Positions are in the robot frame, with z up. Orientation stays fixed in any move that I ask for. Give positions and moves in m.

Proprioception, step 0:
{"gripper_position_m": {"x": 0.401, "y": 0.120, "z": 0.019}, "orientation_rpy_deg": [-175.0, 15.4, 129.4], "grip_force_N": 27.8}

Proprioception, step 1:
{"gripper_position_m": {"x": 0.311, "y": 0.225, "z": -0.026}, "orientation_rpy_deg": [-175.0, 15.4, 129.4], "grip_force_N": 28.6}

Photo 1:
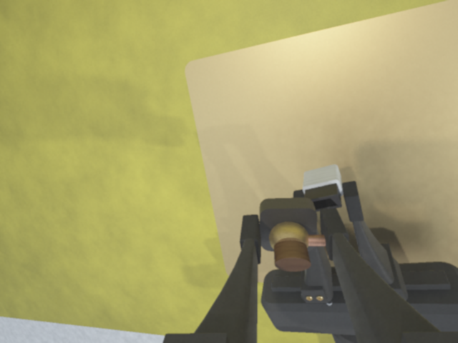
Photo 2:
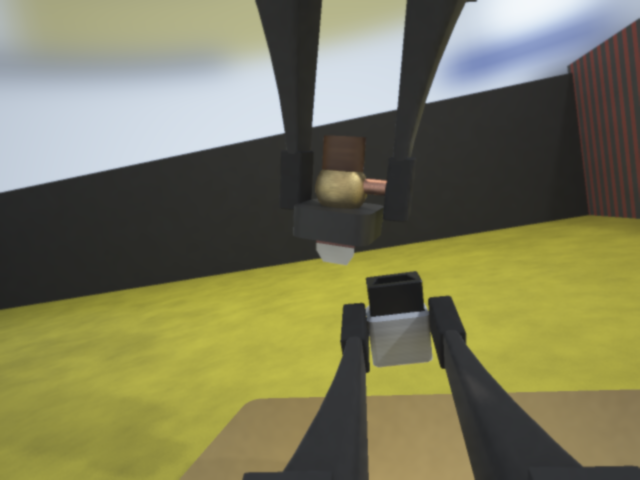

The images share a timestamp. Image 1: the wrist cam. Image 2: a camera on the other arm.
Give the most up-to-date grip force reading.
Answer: 28.6 N
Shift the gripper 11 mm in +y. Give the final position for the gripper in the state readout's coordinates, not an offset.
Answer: {"x": 0.311, "y": 0.236, "z": -0.026}
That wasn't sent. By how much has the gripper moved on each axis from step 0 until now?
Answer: {"x": -0.090, "y": 0.105, "z": -0.045}
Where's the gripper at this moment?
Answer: {"x": 0.311, "y": 0.225, "z": -0.026}
